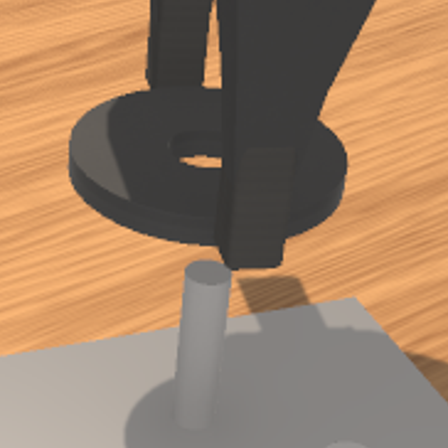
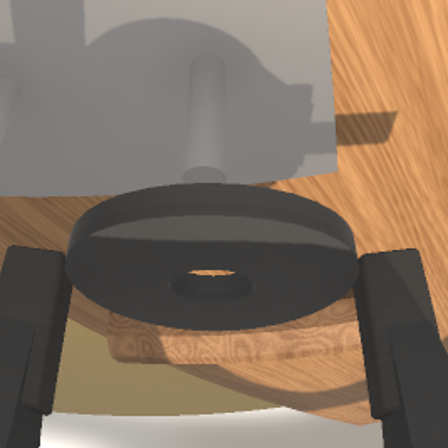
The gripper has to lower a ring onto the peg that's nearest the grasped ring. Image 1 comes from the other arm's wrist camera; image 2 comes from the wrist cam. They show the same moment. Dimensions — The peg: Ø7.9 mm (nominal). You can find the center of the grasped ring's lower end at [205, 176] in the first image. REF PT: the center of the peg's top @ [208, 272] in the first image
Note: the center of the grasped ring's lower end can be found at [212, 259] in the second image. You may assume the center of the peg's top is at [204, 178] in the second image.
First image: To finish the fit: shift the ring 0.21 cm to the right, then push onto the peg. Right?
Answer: Yes. It's already straight, so go ahead.
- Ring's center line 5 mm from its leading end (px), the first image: [208, 147]
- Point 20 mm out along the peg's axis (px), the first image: [220, 164]
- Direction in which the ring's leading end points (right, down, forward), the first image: [-0.05, 0.79, 0.61]
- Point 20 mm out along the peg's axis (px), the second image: [201, 279]
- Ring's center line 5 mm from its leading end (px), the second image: [211, 287]
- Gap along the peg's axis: 1.71 cm
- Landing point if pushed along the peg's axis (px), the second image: [213, 173]
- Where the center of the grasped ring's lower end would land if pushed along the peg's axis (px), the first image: [196, 267]
